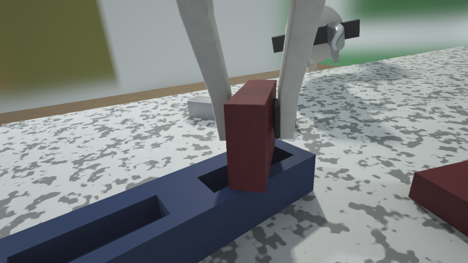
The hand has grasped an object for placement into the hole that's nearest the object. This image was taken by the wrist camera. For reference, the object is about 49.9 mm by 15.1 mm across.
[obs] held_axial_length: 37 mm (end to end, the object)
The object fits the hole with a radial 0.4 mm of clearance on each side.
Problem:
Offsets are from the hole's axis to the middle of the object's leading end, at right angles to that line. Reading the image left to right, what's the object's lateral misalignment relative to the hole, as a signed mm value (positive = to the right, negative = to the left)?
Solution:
+4 mm

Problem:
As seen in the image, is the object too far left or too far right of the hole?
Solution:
Too far right

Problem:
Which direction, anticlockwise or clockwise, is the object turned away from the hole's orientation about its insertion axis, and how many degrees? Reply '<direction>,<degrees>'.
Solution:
anticlockwise,40

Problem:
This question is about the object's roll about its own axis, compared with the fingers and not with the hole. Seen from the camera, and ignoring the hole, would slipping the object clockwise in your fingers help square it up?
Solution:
No
